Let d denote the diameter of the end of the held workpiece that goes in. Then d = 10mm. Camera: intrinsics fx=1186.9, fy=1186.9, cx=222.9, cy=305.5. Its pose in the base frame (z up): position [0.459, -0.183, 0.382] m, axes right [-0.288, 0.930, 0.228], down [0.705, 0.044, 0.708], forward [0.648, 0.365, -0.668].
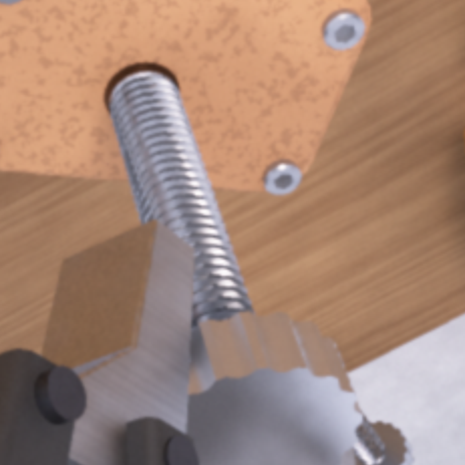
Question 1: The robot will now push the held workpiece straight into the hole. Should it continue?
Yes. It's lined up and straight, so slide it straight in.
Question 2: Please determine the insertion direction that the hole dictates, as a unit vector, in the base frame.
[0.00, 0.00, -1.00]
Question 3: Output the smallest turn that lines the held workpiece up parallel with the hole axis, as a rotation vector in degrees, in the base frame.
[0, 0, 0]
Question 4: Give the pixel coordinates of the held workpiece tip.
[143, 99]
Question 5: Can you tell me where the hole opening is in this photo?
[142, 94]
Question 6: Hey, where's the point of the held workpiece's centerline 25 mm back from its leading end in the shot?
[180, 218]
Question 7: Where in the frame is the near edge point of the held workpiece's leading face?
[135, 72]
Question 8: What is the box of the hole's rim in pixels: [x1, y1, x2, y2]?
[103, 61, 179, 125]
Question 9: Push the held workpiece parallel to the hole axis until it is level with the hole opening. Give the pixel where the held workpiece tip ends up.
[141, 94]
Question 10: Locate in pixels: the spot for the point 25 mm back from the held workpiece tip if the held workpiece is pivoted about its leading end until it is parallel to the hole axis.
[180, 219]
